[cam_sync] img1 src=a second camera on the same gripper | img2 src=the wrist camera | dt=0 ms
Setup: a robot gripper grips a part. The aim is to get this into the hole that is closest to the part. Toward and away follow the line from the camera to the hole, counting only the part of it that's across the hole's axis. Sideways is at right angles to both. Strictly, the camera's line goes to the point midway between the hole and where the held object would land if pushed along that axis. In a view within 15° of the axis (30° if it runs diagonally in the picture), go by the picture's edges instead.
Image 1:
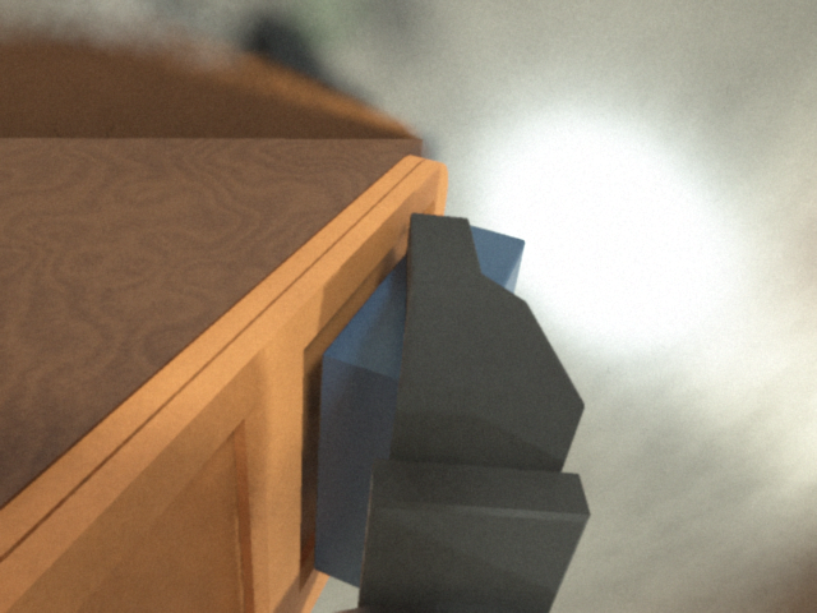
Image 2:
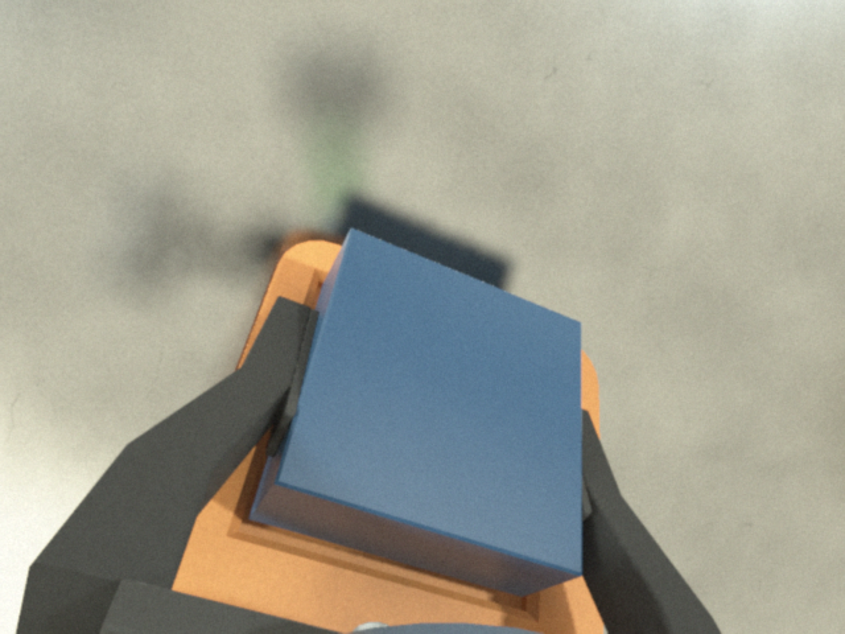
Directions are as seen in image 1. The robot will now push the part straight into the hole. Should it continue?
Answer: Yes. It's lined up and straight, so guide it straight in.
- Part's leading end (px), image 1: [376, 383]
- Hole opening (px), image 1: [371, 384]
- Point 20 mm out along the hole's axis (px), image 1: [457, 412]
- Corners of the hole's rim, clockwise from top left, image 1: [433, 206], [405, 401], [303, 581], [309, 352]
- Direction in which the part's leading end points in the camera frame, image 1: [-0.93, -0.28, 0.23]
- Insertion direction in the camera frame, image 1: [-0.93, -0.28, 0.23]
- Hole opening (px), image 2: [417, 430]
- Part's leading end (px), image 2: [414, 428]
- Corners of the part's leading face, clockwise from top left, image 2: [323, 282], [533, 363], [520, 597], [248, 519]
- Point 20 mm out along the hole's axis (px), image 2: [456, 393]
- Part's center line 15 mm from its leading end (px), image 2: [443, 401]
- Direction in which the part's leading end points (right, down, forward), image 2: [-0.40, 0.51, 0.77]
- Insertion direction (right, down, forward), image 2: [-0.40, 0.51, 0.76]
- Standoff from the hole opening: 1.3 mm
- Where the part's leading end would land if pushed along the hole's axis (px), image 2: [412, 431]
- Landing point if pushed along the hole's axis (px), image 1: [371, 381]
